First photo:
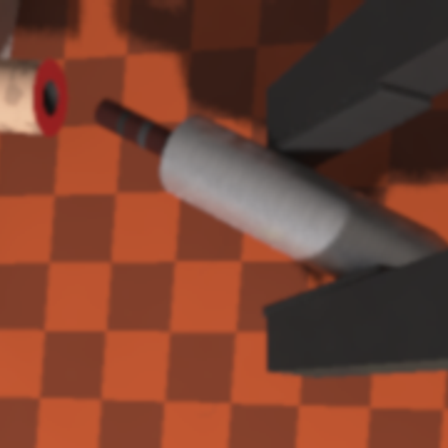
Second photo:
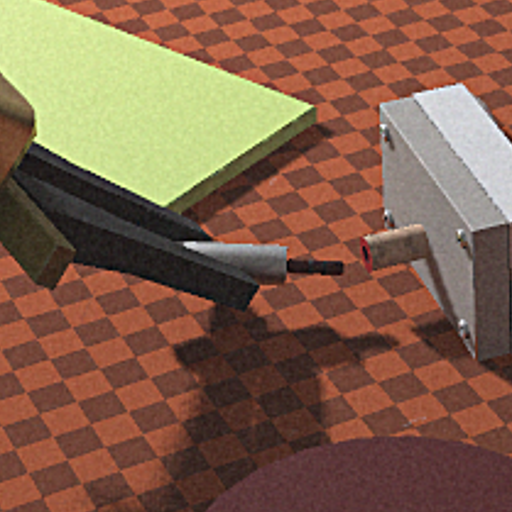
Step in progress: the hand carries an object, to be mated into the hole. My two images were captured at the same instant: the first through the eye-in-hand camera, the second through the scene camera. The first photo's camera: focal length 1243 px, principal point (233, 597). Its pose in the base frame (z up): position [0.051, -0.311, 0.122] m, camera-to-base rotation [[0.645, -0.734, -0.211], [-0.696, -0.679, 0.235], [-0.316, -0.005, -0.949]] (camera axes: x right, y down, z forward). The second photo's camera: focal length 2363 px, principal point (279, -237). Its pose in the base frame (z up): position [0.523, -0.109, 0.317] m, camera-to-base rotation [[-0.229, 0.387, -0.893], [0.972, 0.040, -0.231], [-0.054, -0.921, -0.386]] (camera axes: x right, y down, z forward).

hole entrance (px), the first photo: (50, 98)
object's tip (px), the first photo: (101, 110)
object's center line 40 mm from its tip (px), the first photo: (362, 244)
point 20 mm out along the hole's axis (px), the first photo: (198, 110)
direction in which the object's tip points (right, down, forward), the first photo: [-0.78, -0.52, 0.35]
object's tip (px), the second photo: (343, 268)
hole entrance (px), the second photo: (366, 254)
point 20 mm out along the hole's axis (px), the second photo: (288, 272)
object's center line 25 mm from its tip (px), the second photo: (241, 264)
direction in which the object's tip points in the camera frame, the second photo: [1.00, 0.04, -0.02]
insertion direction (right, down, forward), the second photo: [0.95, -0.17, 0.27]
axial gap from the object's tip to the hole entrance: 5.9 mm
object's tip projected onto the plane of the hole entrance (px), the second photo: (366, 263)
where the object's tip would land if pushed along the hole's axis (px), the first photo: (59, 106)

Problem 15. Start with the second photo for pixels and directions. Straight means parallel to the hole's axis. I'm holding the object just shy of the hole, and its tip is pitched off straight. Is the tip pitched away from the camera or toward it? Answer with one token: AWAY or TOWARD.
TOWARD

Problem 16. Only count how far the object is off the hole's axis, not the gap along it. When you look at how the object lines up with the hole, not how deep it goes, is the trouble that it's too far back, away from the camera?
Yes

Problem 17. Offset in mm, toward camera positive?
-1.6 mm

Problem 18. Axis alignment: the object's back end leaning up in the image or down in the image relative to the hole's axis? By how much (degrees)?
up, 16°

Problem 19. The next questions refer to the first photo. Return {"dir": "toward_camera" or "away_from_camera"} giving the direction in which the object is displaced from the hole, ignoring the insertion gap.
{"dir": "away_from_camera"}

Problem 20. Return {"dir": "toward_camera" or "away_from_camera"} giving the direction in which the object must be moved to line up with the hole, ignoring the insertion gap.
{"dir": "toward_camera"}

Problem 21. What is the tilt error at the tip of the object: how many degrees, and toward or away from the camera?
11° away from the camera

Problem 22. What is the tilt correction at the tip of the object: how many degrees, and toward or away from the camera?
11° toward the camera
